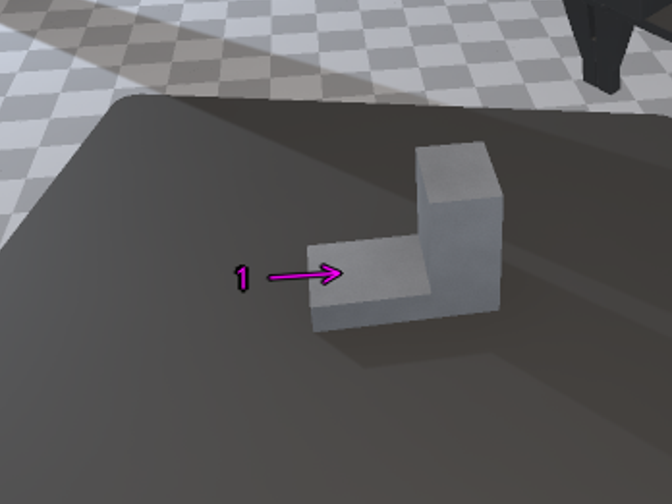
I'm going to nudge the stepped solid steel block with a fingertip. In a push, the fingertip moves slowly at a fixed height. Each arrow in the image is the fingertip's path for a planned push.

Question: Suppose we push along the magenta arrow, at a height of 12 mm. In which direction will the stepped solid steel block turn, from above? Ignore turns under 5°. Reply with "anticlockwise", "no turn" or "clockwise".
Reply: no turn
